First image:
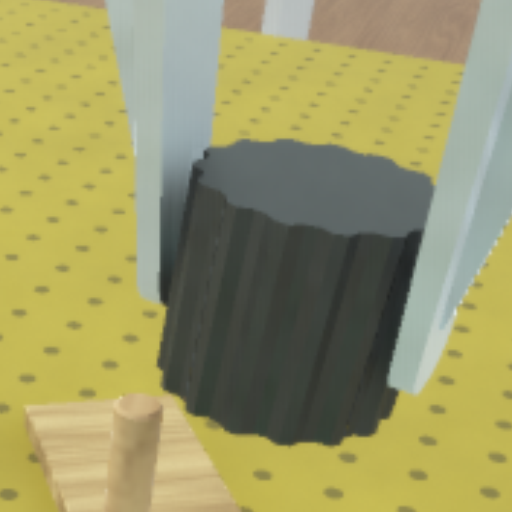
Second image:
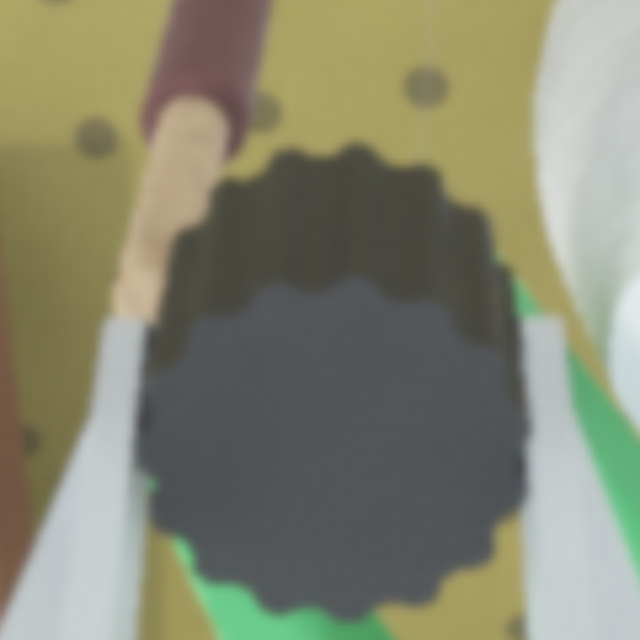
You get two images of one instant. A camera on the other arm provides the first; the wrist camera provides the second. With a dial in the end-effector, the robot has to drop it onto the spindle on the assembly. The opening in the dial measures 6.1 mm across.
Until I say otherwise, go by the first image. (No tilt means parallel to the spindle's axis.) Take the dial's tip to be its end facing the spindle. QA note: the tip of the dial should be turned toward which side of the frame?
Right
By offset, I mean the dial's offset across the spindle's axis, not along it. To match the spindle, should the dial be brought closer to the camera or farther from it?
Farther
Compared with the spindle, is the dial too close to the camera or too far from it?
Too close
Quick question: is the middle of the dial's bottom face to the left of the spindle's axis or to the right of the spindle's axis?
Right
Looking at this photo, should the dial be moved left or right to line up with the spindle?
It should be moved left.
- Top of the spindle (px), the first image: (139, 403)
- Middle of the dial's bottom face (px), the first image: (273, 383)
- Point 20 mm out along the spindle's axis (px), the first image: (159, 232)
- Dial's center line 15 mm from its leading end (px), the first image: (308, 249)
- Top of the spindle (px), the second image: (151, 303)
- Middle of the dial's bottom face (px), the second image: (337, 307)
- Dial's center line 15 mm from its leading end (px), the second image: (334, 409)
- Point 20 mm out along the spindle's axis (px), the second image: (117, 445)
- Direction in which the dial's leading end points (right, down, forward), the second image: [0.00, -0.49, 0.87]
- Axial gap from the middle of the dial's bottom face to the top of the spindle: 0.0060 m
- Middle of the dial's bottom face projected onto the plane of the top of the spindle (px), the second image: (341, 268)
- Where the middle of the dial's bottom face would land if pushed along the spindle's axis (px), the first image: (263, 431)
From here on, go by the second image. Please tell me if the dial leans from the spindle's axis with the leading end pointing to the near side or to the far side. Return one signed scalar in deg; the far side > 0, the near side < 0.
2
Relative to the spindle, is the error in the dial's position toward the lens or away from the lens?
Toward the lens
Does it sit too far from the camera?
No.
